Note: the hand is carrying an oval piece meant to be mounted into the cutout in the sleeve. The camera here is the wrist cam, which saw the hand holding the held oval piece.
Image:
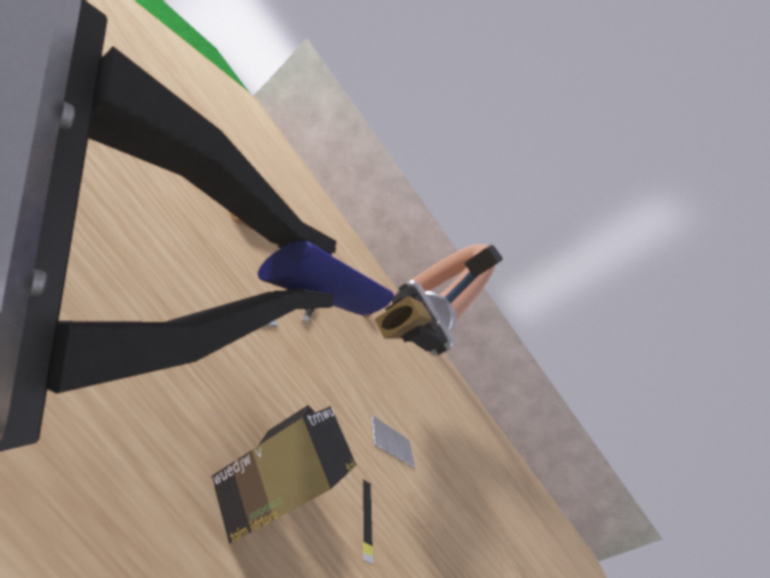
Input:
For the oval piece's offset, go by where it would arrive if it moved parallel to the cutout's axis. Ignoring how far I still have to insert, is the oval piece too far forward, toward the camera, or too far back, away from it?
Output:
It's too far forward.

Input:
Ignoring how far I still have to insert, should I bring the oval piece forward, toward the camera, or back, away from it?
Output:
I should bring it back.

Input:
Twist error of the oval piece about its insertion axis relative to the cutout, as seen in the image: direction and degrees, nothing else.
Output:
clockwise 15°

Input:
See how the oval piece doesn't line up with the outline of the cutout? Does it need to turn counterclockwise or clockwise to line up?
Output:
counterclockwise

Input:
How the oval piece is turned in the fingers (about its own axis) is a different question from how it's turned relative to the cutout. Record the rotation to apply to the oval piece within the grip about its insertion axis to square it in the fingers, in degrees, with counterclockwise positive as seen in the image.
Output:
-18°

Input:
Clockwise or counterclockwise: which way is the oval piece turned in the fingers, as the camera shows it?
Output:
counterclockwise

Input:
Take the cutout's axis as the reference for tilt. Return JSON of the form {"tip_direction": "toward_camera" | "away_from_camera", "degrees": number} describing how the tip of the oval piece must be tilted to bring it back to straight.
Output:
{"tip_direction": "away_from_camera", "degrees": 8}

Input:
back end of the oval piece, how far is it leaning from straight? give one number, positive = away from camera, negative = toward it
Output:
+8°

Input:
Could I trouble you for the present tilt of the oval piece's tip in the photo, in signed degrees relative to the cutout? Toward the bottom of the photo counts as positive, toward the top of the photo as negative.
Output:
+5°

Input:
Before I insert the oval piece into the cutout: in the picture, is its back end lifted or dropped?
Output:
Lifted

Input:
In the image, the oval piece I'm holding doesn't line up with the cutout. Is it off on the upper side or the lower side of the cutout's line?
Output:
upper

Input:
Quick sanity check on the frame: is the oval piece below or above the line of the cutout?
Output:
Above

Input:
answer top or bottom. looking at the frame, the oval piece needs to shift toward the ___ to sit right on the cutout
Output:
bottom
